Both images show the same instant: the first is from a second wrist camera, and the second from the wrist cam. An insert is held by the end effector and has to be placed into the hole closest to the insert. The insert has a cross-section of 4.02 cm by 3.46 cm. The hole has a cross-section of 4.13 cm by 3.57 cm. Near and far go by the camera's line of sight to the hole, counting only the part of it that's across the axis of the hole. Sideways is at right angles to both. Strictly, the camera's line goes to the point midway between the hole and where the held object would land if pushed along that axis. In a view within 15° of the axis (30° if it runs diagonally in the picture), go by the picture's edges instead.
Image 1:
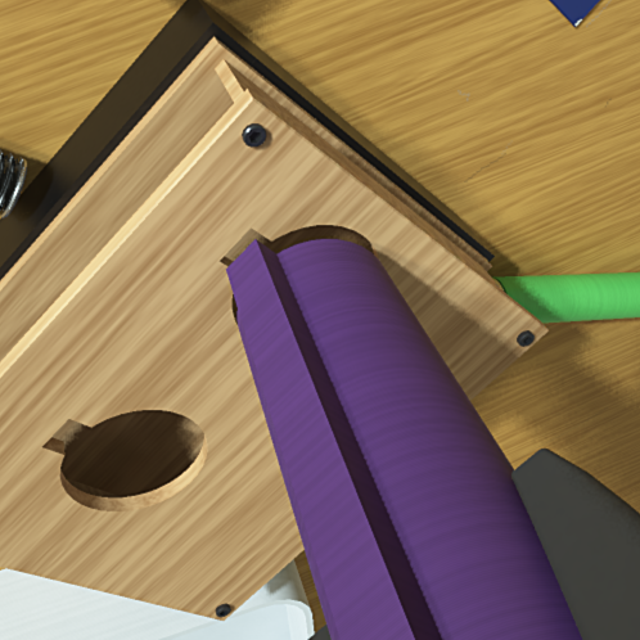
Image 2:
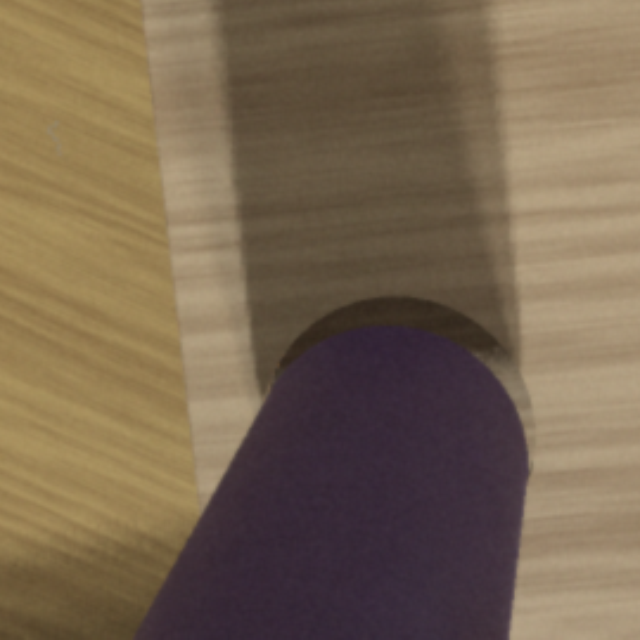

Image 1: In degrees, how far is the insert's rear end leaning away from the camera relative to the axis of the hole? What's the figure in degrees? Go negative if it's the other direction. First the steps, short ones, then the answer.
If it were straight, the insert would be seen about 45° from end-on
It's seen about 40° from end-on
Its rear end leans 45 - 40 = 5° toward the camera, so its tip points away from the camera
So: -5

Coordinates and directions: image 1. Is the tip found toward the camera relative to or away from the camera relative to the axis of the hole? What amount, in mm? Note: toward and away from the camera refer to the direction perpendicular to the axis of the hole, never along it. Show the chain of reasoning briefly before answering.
Image 1: tip at (313, 303), hole at (308, 290)
Image 2: tip at (391, 456), hole at (396, 434)
Let g be the gap along the axis, d the offset away from image 1's camera, and s the offset to the right in image 1
s ≈ -0.3 mm
In image 1 it looks 3.0 mm out along the axis: 0.7 g + 0.72 d = 3.0
In image 2 it looks 2.8 mm out along the axis: 0.29 g - 0.95 d + 0.11 s = 2.8
Solving: g = 5.6 mm, d = -1.3 mm
So: Toward, 1.3 mm

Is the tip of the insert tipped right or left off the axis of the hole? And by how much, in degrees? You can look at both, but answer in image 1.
Right, 2 degrees

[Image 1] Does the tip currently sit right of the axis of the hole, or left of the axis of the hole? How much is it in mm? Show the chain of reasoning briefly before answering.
Tip at (313, 303), hole at (308, 290)
Gap along the axis ≈ 5.6 mm
Pushed straight in, it lands at (305, 287)
Its miss has a component of 1.3 px left
Scale that way ≈ 4.42 px/mm
Offset = 1.3 / 4.42 = 0.3 mm
So: Left, 0.3 mm

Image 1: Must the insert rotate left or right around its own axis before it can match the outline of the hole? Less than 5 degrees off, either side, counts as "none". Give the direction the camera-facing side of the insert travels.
none
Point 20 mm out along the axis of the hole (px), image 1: (340, 351)
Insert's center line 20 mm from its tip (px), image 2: (370, 521)
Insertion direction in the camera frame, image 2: [0.06, -0.01, 1.00]
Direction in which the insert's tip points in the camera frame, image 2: [0.06, -0.10, 0.99]
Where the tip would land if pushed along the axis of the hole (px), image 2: (396, 444)
